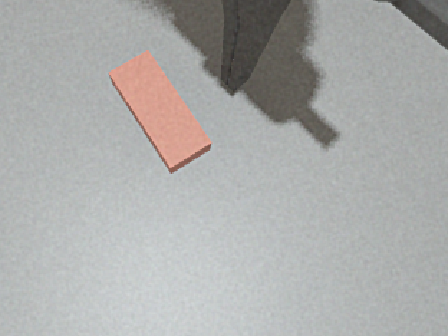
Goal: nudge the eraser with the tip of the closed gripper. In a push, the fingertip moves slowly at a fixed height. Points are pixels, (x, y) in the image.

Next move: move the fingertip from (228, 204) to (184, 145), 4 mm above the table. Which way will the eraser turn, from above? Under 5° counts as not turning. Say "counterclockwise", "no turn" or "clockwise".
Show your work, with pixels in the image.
In the image, it goes mostly up.
The center of mass is at (159, 111).
The push's line passes through the center of mass.
Pushing up, through the center of mass, slides it with almost no turn.
Answer: no turn
